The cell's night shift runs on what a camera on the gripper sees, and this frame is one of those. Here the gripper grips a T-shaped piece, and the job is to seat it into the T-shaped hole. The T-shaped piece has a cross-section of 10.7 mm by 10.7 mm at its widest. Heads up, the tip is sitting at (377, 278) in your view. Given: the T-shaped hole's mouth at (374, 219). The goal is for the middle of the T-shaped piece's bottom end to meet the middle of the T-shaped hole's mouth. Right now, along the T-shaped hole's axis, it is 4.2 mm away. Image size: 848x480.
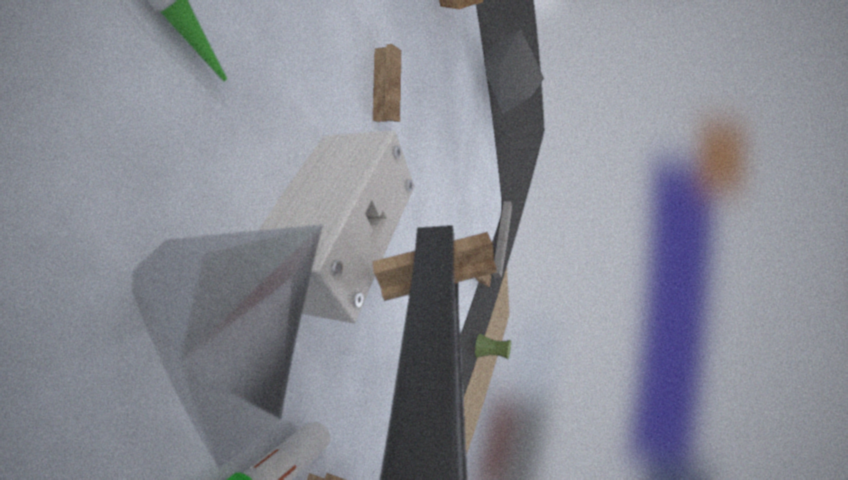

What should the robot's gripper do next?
Swing the T-shaped piece's tail end 19° toward the bottom of the picture and 21° toward the viewer, pivoting on its tip. Move the T-shaped piece 18.2 mm toward the top of the picture and 3.0 mm away from the viewer. Then push it straight in.
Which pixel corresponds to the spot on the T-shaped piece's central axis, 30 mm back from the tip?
(472, 253)
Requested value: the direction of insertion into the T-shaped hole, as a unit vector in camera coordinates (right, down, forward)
[-0.93, -0.06, 0.37]
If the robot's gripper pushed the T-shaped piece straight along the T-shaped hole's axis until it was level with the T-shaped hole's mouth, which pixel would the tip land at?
(365, 276)
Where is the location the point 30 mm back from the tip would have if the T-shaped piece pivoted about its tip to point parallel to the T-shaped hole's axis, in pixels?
(471, 287)
